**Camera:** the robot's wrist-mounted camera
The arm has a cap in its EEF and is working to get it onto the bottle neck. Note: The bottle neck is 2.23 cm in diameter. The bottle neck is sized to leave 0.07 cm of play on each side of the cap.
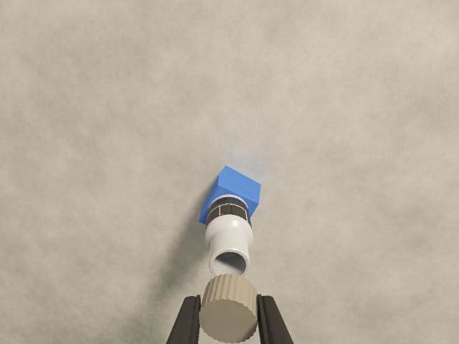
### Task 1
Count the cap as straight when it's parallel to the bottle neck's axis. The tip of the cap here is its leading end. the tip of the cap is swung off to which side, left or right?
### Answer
right

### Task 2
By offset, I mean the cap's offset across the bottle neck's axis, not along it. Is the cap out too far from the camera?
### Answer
Yes

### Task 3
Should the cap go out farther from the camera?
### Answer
No

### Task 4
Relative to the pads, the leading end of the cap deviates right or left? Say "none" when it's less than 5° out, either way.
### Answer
right
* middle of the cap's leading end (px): (231, 294)
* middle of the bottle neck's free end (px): (229, 265)
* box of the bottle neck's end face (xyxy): [209, 249, 249, 281]
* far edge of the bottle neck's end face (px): (229, 281)
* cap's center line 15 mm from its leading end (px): (227, 320)
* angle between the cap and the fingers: 8.1°
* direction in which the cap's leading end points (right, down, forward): [0.13, -0.33, 0.94]
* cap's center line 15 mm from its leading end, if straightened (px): (231, 320)
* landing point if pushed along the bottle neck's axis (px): (230, 280)
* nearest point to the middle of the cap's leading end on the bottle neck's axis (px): (229, 279)
